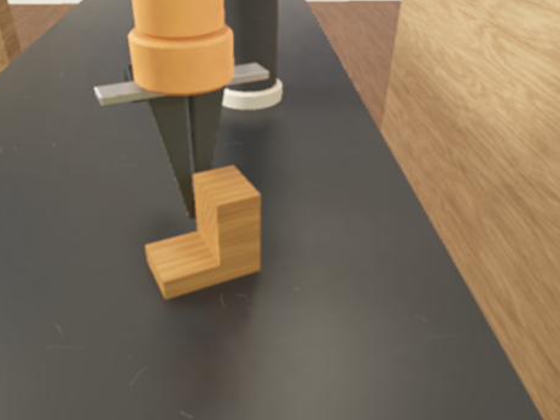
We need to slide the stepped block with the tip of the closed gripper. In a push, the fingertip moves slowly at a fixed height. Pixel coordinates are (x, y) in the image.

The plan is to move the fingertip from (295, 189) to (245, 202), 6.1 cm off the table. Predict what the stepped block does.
It slides, and turns clockwise by about 15° (seen from above).
